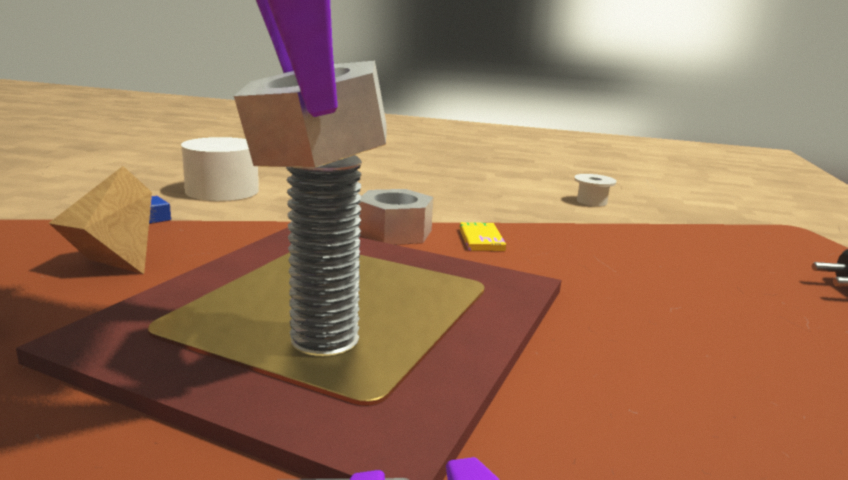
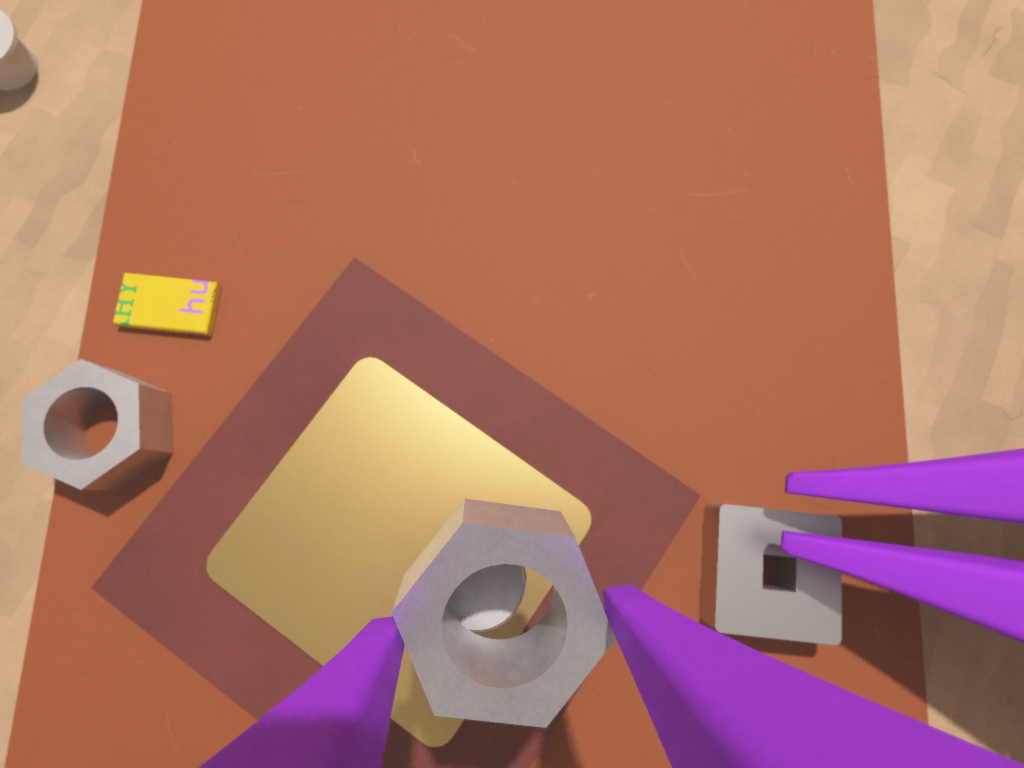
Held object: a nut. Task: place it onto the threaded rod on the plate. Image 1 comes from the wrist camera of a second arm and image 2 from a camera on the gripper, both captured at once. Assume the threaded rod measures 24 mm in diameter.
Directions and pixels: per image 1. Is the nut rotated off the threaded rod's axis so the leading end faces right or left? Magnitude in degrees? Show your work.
Leading end at (323, 145)
10 mm back along its center line: (316, 112)
If it were straight, that would be at (323, 111)
The difference has a component of 7.4 px left
At about 3.43 px/mm, that's 7.4 / 3.43 = 2.2 mm
Its tail end leans asin(2.2 / 10) = 13° that way, so its leading end points right
Answer: right, 13°
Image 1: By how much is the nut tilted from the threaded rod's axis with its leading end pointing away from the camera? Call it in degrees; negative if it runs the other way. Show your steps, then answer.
Leading end at (323, 145)
10 mm back along its center line: (316, 112)
If it were straight, that would be at (323, 111)
The difference has a component of 0.3 px towards the camera
At about 0.5 px/mm, that's 0.3 / 0.5 = 0.6 mm
Its tail end leans asin(0.6 / 10) = 3° that way, so its leading end points away from the camera
Answer: 3
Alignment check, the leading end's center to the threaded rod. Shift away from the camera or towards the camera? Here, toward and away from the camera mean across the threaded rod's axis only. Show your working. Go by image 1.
Leading end at (323, 145), threaded rod at (324, 157)
Gap along the axis ≈ 5.0 mm
Pushed straight on, it lands at (323, 161)
Its miss has a component of 4.0 px towards the camera
Scale that way ≈ 0.71 px/mm
Offset = 4.0 / 0.71 = 5.6 mm
Answer: away
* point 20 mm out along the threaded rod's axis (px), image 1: (324, 92)
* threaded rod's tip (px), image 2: (477, 581)
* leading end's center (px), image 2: (500, 586)
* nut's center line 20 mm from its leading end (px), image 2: (504, 625)
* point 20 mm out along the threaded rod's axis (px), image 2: (472, 596)
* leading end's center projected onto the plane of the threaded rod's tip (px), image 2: (500, 583)
